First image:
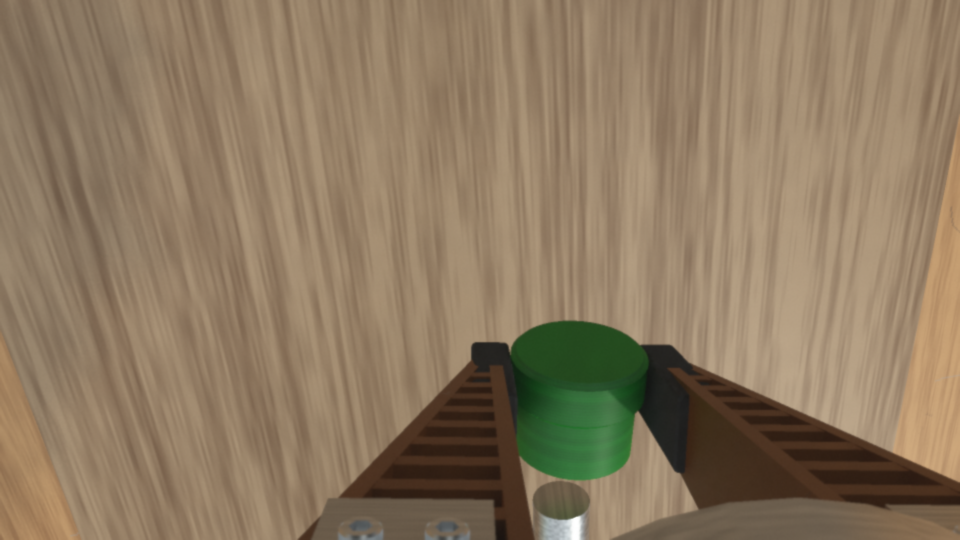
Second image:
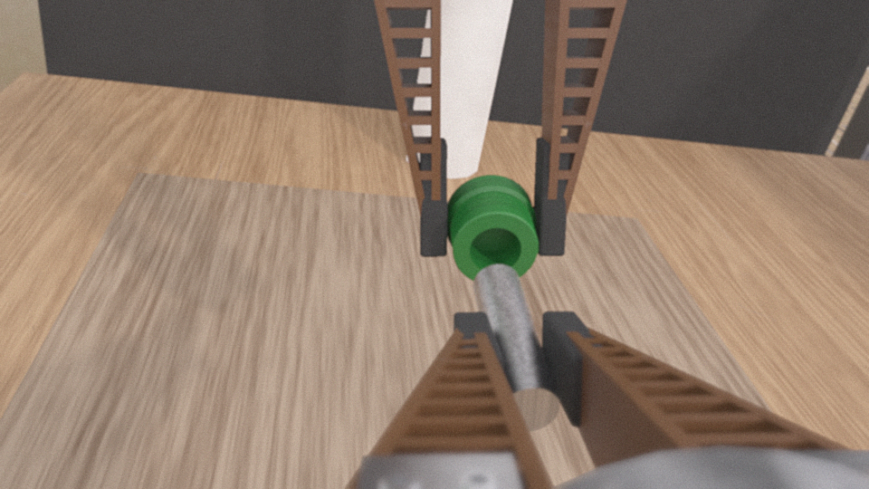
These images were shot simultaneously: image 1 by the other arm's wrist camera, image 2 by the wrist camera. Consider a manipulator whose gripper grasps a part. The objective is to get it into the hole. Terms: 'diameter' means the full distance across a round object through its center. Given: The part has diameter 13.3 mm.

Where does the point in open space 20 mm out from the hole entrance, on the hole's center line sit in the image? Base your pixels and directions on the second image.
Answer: (502, 287)

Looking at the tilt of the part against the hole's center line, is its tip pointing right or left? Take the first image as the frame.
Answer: left

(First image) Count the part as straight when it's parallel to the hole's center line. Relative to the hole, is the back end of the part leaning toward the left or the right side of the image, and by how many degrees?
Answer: Toward the right side, 3 degrees

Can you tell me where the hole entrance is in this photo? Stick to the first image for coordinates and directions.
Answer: (571, 443)

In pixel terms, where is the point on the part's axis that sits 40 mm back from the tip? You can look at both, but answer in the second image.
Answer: (522, 382)

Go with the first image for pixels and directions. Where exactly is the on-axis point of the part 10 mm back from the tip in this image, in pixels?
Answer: (560, 532)

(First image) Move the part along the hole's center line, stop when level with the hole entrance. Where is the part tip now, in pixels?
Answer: (565, 440)

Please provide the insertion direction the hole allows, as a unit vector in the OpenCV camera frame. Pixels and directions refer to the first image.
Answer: [0.02, -0.92, -0.40]

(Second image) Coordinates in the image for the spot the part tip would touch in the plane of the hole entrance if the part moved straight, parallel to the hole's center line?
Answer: (491, 253)

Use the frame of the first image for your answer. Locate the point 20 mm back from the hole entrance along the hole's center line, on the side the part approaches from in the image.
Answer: (566, 514)

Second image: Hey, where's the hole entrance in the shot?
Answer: (495, 250)

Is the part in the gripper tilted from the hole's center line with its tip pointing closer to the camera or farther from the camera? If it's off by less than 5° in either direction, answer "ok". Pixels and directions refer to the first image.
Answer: ok

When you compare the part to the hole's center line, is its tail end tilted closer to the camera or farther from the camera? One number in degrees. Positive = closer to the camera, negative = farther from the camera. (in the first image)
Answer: -1

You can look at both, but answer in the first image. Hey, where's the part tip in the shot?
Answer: (561, 499)

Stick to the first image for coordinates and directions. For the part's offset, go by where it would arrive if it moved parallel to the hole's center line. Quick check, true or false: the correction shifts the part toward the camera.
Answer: True

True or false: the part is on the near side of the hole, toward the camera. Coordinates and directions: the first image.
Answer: False

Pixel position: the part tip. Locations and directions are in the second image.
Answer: (496, 284)
